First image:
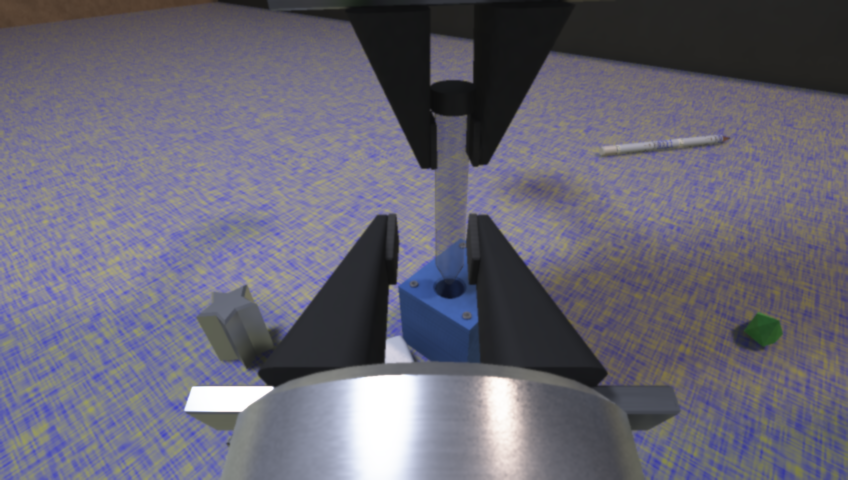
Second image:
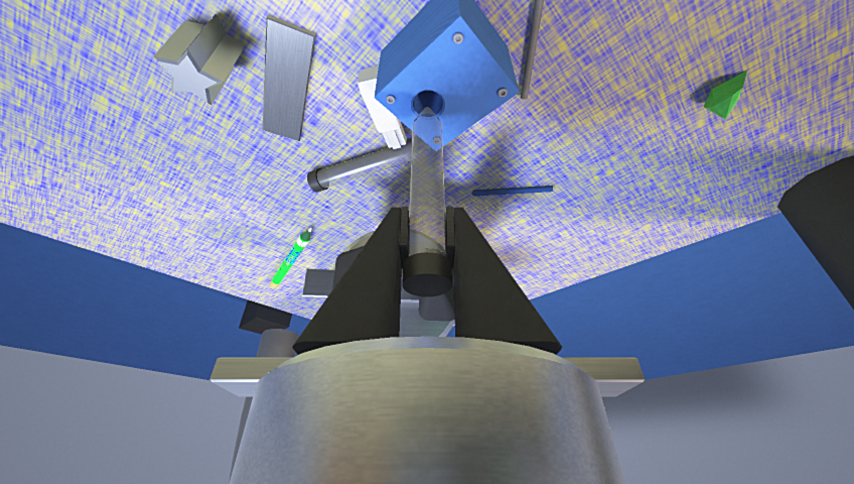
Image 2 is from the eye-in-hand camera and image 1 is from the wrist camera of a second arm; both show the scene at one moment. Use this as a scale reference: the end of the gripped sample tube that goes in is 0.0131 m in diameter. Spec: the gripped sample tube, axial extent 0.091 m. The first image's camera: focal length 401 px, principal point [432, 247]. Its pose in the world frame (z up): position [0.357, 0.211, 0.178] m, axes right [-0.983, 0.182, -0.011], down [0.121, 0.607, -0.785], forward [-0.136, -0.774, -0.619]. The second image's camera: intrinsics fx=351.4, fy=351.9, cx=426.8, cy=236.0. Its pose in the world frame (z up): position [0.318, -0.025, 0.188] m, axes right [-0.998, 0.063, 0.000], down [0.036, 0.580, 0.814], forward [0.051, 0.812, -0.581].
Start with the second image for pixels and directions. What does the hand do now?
It's lined up and straight, so guide it straight in.
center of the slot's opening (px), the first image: [449, 286]
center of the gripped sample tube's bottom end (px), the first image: [449, 282]
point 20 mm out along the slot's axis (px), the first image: [450, 255]
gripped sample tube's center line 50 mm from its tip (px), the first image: [451, 191]
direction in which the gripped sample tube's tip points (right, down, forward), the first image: [0.01, 0.79, 0.62]
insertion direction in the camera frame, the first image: [0.01, 0.79, 0.62]
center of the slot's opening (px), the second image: [427, 105]
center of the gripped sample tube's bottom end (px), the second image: [427, 110]
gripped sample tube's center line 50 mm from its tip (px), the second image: [427, 189]
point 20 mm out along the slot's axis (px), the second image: [428, 132]
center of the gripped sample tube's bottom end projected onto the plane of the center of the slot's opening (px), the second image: [427, 105]
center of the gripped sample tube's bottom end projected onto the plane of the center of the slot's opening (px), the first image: [449, 287]
